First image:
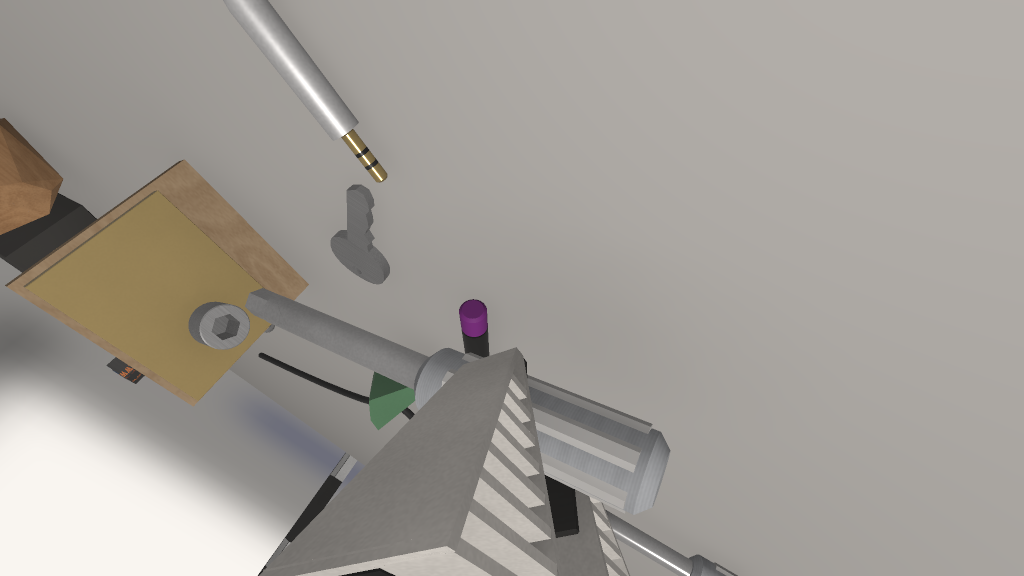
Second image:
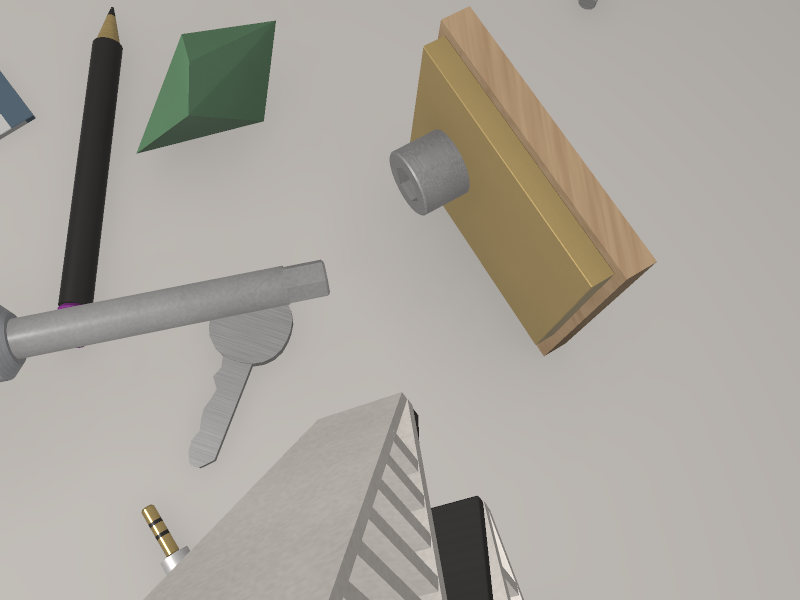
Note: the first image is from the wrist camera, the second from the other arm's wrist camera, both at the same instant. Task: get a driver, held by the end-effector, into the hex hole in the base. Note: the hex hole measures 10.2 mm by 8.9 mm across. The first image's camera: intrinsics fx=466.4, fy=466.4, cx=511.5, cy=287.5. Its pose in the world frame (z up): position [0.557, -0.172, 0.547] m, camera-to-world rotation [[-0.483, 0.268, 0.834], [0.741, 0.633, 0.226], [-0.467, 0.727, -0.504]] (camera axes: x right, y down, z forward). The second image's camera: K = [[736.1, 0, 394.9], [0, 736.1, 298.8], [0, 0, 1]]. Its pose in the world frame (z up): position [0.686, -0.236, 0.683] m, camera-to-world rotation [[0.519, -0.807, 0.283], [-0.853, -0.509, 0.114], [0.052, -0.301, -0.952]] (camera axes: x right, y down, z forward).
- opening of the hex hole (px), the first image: (226, 327)
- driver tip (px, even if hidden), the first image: (257, 300)
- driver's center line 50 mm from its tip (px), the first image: (364, 348)
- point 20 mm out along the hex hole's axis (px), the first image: (248, 333)
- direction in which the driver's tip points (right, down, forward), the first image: [-0.87, -0.27, 0.42]
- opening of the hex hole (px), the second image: (406, 184)
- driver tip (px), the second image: (326, 277)
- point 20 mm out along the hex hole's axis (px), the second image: (335, 221)
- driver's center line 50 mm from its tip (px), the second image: (120, 318)
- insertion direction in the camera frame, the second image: [0.86, -0.48, 0.20]
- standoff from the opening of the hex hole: 27.5 mm
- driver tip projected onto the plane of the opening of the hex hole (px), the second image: (421, 225)
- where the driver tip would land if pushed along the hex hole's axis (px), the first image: (226, 295)
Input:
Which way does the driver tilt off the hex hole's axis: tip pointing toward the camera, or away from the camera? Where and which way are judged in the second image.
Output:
toward
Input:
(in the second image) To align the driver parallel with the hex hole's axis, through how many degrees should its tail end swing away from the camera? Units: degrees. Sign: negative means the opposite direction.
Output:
-6
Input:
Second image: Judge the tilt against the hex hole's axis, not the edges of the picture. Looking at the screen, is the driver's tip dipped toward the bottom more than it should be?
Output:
Yes
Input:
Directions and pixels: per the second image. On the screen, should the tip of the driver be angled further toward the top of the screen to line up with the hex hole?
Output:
Yes
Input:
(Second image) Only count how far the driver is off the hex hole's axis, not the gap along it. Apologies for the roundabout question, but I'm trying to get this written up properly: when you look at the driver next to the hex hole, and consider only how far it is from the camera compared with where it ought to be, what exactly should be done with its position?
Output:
Move it closer to the camera
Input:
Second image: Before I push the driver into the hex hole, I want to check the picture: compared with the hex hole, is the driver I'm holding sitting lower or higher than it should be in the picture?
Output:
lower
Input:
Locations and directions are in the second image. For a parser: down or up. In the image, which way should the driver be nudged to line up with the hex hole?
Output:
up
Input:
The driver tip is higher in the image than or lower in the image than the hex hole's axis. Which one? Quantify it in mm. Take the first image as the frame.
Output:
higher, 11.4 mm
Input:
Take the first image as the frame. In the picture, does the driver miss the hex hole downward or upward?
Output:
It misses upward in the picture.
